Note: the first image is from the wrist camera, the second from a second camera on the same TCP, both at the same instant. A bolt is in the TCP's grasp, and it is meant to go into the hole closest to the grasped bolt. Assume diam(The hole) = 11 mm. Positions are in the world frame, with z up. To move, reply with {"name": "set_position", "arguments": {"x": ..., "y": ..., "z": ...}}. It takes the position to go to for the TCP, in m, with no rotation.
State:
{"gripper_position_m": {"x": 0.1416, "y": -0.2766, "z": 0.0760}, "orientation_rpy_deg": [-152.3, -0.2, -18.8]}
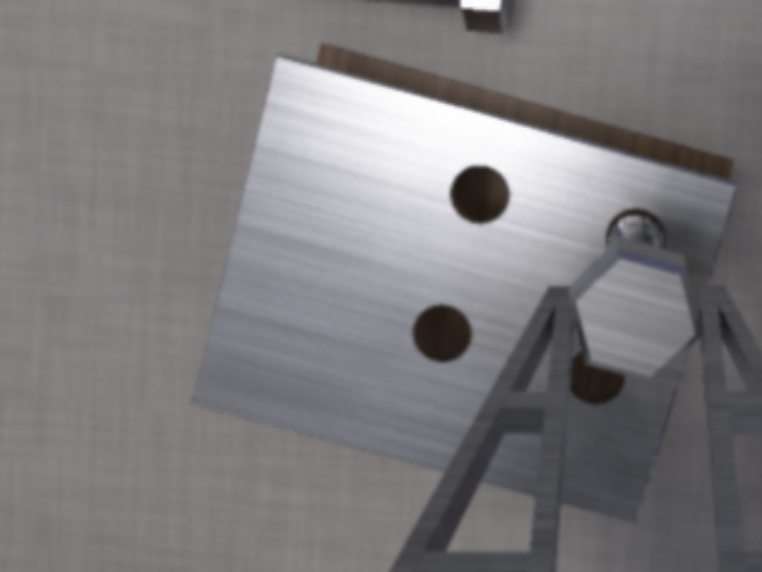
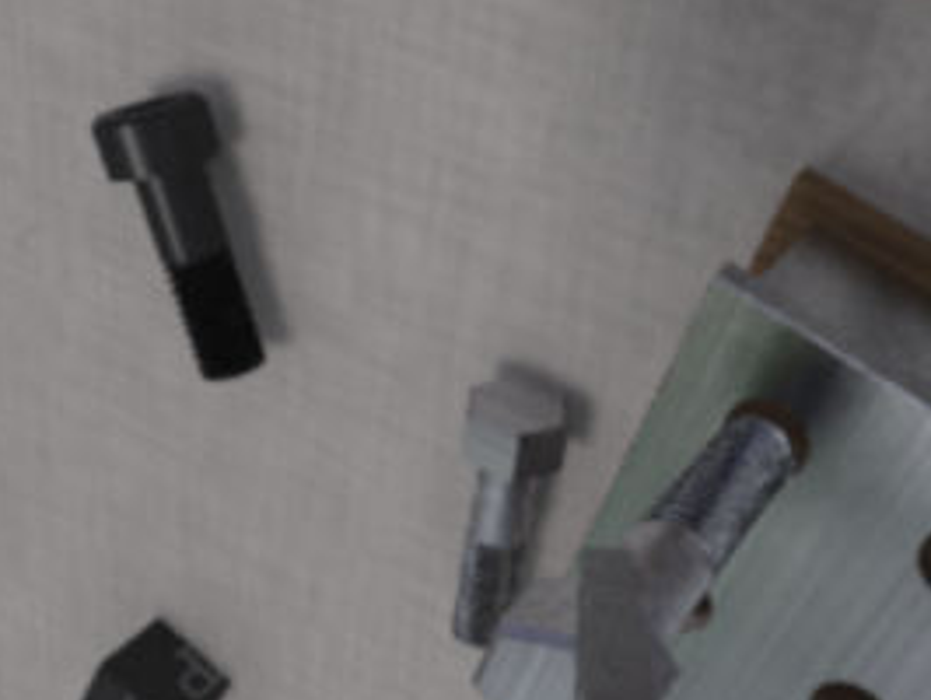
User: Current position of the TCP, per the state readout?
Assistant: {"x": 0.1416, "y": -0.2766, "z": 0.0760}
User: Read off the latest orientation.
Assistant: [-152.3, -0.2, -18.8]
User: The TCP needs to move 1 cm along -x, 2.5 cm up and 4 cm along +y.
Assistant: {"name": "set_position", "arguments": {"x": 0.1316, "y": -0.2366, "z": 0.1010}}
